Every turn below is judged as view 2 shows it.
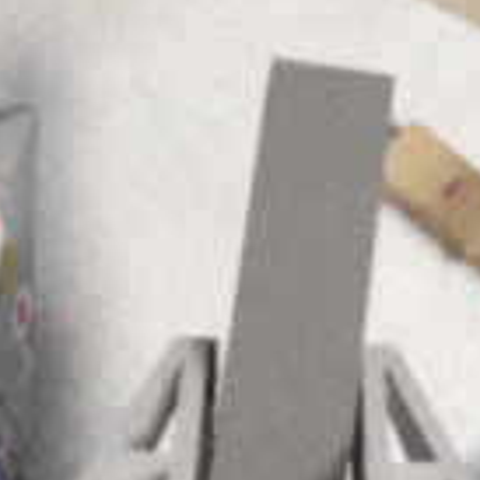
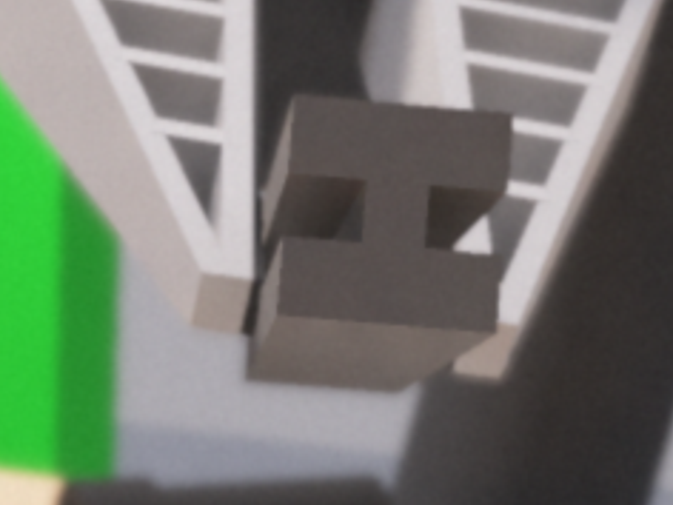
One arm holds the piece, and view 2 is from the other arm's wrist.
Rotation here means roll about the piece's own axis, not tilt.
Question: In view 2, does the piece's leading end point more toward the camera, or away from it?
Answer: Toward
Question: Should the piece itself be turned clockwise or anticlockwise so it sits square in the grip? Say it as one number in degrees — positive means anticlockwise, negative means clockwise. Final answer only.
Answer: -4.1
